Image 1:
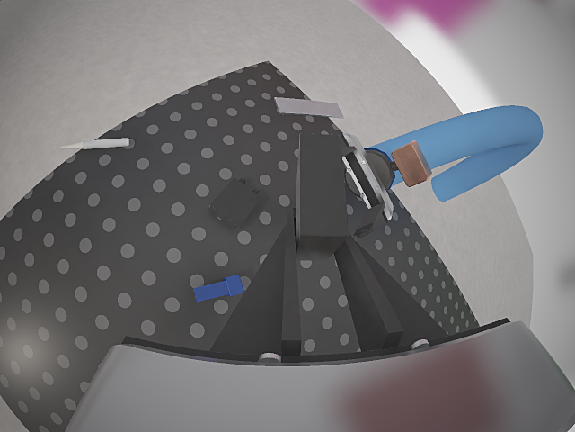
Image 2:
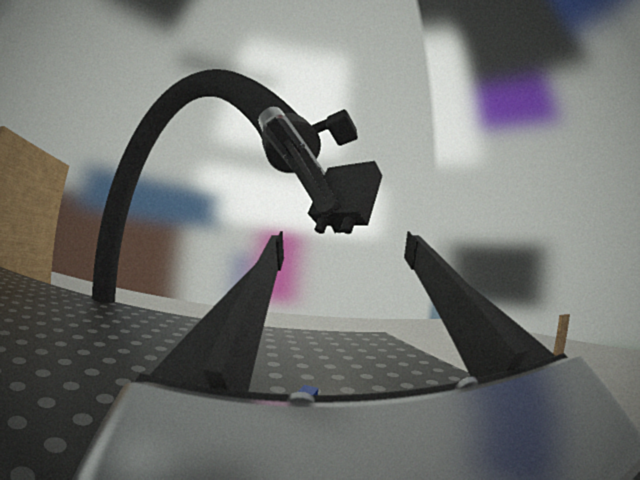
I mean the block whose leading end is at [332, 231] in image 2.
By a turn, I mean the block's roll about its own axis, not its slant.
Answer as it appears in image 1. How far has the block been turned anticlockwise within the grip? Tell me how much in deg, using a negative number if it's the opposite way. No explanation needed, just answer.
-1

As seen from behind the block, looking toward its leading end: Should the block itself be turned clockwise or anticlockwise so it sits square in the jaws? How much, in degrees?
anticlockwise, 1°

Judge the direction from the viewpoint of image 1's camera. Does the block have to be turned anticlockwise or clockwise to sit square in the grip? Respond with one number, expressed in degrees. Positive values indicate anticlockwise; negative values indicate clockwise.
1

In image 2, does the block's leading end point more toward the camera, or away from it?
toward

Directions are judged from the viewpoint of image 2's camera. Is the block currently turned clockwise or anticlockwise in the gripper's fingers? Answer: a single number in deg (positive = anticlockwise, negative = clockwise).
1
